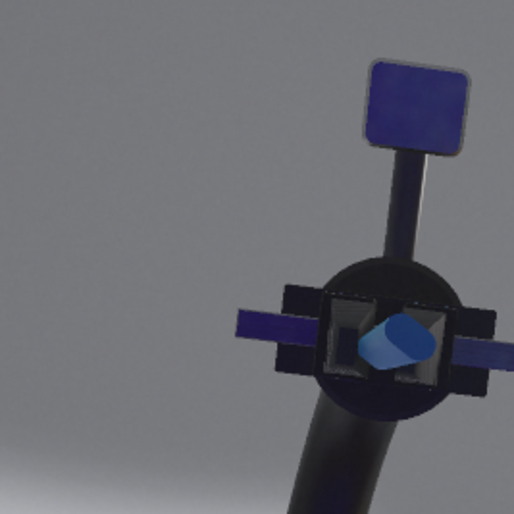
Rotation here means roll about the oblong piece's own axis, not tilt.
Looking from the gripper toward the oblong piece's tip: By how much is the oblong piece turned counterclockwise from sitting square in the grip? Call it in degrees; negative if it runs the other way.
31
